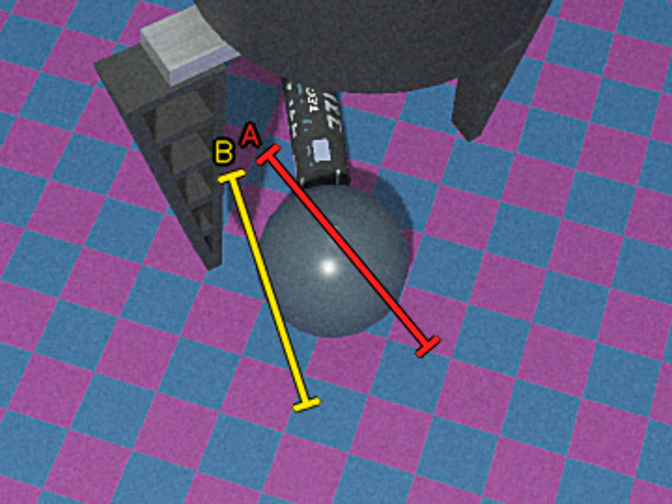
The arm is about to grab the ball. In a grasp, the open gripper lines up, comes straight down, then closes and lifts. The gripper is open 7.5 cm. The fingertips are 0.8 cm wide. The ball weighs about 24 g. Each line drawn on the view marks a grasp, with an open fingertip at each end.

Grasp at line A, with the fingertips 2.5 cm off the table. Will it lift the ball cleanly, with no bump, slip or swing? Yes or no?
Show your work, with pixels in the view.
Open fingertips: (267, 154) and (427, 346)
Way in: clear.
The fingers overlap it by 1.7 cm from their tips.
Width at the pads: 4.0 cm
Once gripped, the pads press on it about 10° from head-on.
Weight: about 24 g
Center of mass: (331, 261), 0.4 cm horizontally from the middle of where it's gripped
The pads can hold that.
Answer: Yes
